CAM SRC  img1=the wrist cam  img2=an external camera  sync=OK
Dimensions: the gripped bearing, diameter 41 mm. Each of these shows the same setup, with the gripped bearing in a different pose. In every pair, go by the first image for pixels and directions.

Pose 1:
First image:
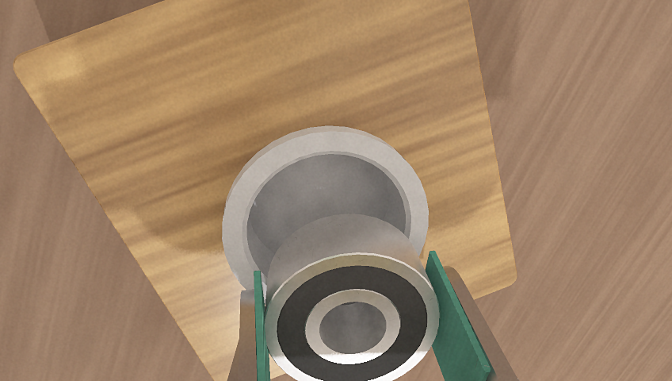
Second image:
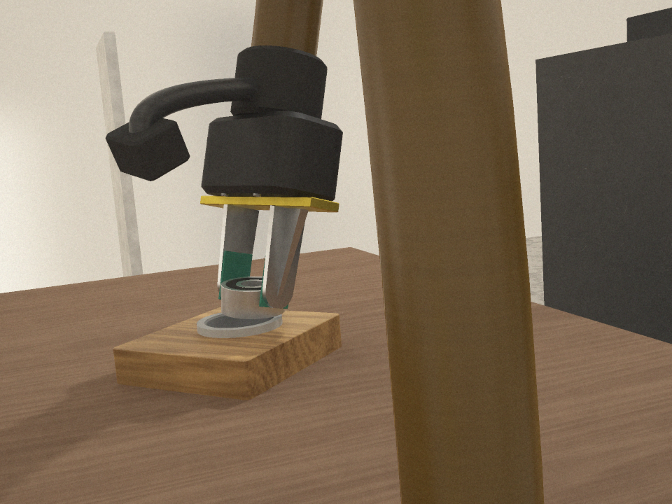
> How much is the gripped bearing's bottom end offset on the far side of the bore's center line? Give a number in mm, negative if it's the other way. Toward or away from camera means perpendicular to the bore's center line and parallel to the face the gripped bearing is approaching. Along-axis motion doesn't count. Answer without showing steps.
15
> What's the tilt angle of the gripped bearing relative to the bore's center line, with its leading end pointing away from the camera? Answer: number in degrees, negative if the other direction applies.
-0.5
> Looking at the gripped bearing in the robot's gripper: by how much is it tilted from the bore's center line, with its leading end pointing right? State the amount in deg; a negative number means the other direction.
5.3
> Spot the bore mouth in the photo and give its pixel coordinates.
(329, 232)

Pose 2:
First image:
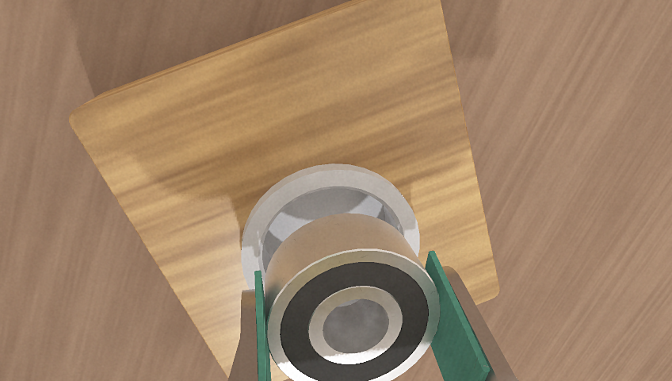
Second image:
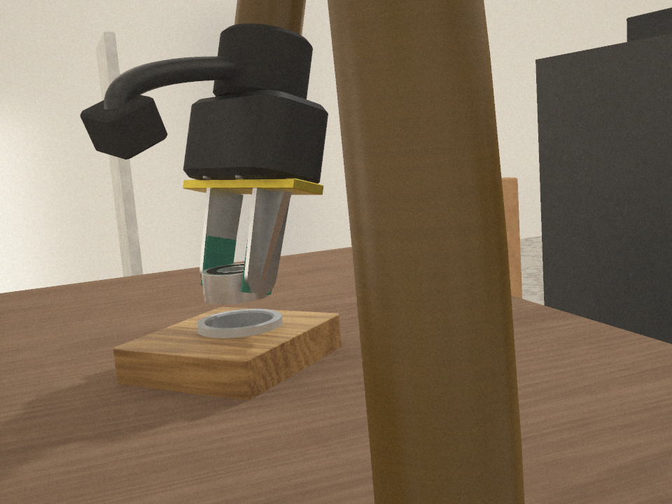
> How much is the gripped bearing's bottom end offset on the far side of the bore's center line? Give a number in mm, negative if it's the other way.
0
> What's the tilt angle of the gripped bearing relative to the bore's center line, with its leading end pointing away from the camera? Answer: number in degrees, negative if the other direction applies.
0.0
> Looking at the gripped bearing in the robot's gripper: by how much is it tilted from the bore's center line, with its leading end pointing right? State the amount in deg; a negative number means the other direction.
0.0
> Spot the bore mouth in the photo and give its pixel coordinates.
(333, 254)

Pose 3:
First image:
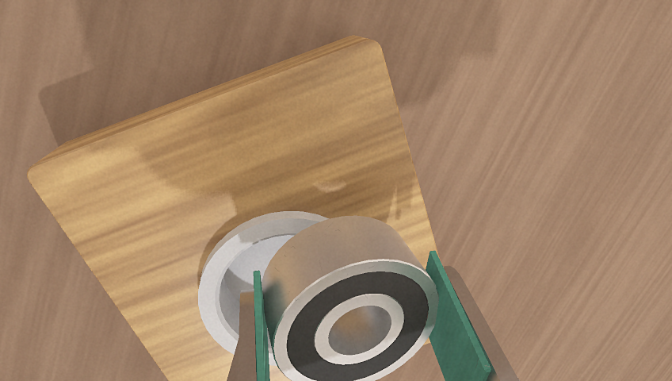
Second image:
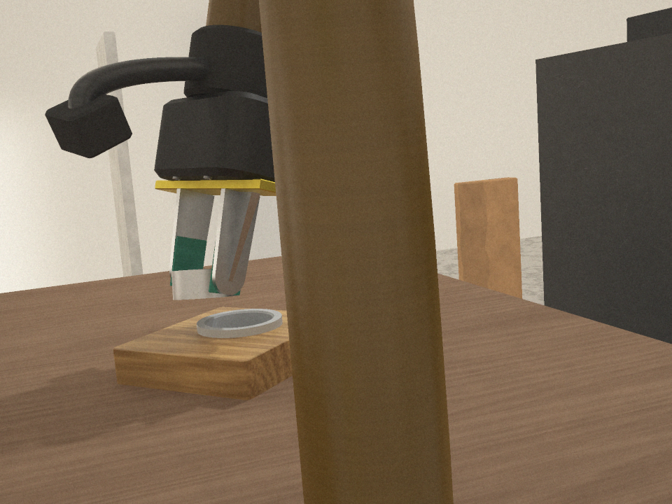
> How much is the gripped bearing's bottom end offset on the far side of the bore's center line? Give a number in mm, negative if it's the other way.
-13
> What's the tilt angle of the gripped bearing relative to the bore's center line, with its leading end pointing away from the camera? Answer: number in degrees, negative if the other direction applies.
-8.5
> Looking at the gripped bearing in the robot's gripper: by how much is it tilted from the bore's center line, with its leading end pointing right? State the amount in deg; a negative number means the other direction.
-6.1
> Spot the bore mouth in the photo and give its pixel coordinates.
(289, 297)

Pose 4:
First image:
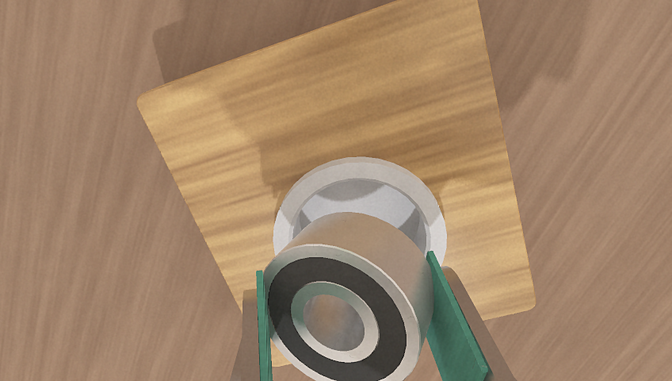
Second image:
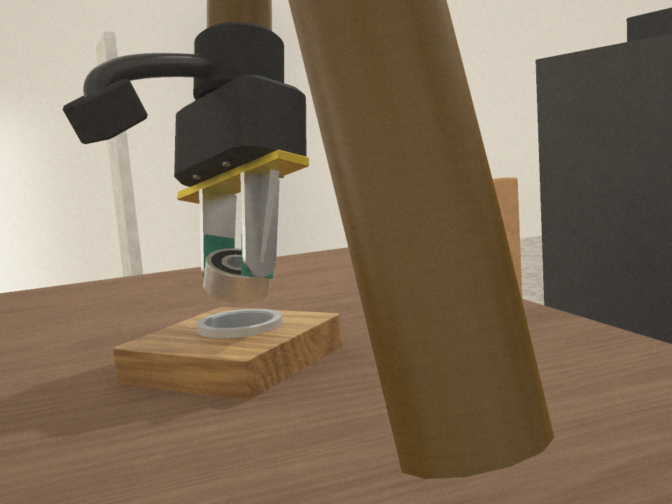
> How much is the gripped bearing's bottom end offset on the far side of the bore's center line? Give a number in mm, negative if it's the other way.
0
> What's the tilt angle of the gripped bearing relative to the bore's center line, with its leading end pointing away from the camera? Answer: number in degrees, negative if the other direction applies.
0.5
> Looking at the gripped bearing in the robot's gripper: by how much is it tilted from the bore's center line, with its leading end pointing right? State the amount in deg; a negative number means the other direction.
20.0
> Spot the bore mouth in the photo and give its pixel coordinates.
(359, 244)
